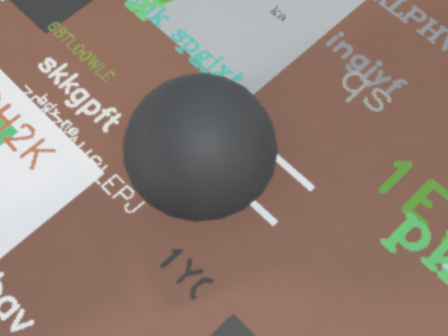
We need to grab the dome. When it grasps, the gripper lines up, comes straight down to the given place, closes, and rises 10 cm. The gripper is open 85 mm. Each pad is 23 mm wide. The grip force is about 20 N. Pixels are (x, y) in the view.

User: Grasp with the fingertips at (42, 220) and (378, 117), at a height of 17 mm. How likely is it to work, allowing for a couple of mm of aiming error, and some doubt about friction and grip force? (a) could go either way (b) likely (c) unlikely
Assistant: c
